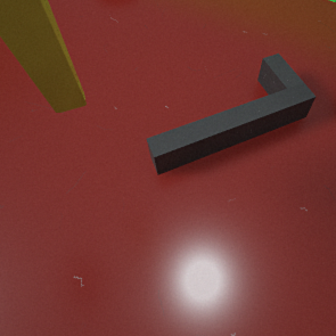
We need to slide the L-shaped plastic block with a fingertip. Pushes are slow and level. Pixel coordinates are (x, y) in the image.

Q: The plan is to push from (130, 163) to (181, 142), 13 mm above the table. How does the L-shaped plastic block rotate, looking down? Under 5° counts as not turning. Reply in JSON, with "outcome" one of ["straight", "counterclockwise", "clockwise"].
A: {"outcome": "straight"}

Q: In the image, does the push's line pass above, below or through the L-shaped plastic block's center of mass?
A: Through it

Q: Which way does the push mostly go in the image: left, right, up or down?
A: right
